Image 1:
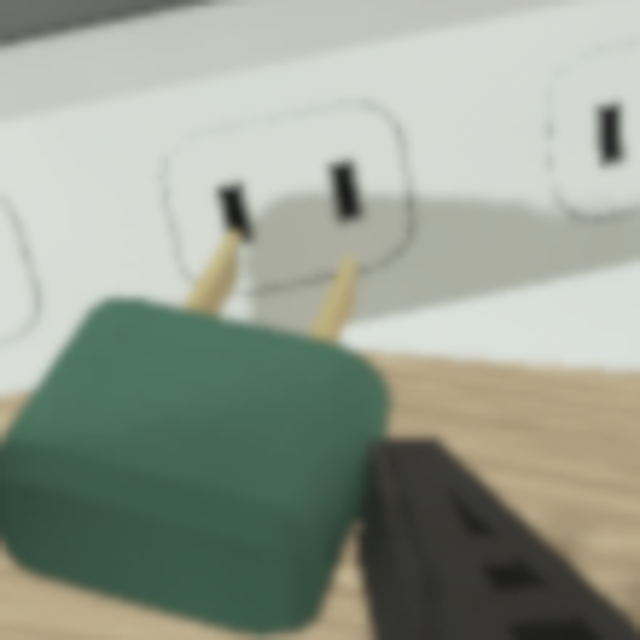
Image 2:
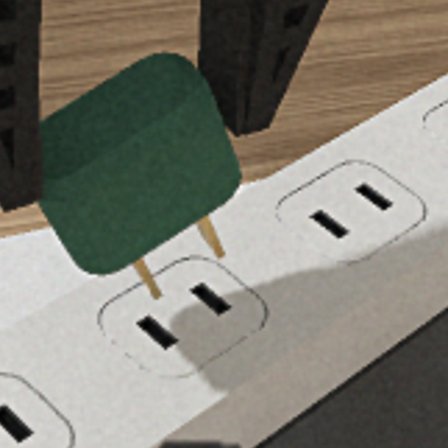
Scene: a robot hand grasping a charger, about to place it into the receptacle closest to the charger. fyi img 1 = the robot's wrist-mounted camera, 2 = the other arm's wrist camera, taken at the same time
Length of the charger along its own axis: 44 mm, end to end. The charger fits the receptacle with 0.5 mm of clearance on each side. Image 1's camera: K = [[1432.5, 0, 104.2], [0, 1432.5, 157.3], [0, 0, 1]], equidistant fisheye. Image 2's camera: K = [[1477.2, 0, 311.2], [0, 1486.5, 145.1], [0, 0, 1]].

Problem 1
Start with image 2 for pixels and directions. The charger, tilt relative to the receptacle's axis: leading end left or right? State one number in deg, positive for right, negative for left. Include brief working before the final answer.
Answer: Leading end at (182, 266)
30 mm back along its center line: (134, 169)
If it were straight, that would be at (194, 131)
The difference has a component of 55.7 px left
At about 6.42 px/mm, that's 55.7 / 6.42 = 8.7 mm
Its tail end leans asin(8.7 / 30) = 17° that way, so its leading end points right
Final answer: 17
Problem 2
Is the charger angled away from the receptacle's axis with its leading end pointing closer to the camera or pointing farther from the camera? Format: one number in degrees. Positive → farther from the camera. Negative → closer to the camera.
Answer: 16
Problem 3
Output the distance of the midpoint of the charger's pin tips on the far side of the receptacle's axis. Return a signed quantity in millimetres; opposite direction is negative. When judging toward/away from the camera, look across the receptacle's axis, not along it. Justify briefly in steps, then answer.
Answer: Image 2: leading end at (182, 266), receptacle at (184, 315)
Image 1: leading end at (291, 268), receptacle at (290, 203)
Let g be the gap along the axis, d the offset away from image 2's camera, and s the offset to the right in image 2
s ≈ -1.1 mm
In image 2 it looks 8.2 mm out along the axis: 0.68 g + 0.73 d = 8.2
In image 1 it looks 6.6 mm out along the axis: 0.5 g - 0.57 d + 0.65 s = 6.6
Solving: g = 13.3 mm, d = -1.2 mm
Final answer: -1.2
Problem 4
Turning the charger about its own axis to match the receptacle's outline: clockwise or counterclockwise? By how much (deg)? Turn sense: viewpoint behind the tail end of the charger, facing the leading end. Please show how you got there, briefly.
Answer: Across its leading end, its midline runs from (147, 288) to (217, 243)
Matched to the receptacle, that would run from (152, 294) to (211, 237)
So it's rolled about 13° clockwise
Final answer: counterclockwise, 13 degrees
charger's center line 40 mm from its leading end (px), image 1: (157, 526)
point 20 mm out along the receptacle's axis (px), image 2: (191, 233)
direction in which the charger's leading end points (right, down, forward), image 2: [0.18, 0.56, 0.81]
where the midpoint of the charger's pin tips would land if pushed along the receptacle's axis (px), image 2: (177, 319)
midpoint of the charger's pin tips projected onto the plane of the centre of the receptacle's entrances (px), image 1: (276, 206)
